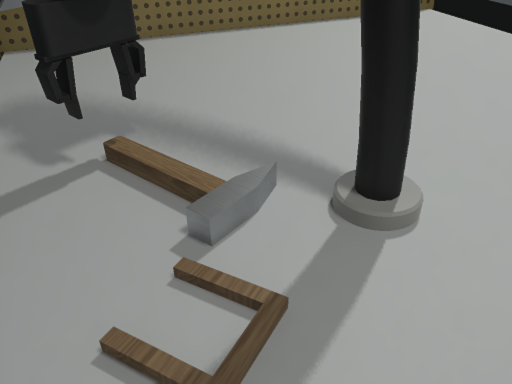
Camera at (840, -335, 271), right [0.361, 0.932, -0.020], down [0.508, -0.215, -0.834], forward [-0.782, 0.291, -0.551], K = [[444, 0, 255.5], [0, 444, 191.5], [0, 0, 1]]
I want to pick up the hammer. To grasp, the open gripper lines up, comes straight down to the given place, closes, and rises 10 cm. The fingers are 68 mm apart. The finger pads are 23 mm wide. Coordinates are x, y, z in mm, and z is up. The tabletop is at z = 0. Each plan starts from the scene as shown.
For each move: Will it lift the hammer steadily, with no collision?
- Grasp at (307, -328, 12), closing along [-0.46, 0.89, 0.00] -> No.
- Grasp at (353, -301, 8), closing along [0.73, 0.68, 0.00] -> No.
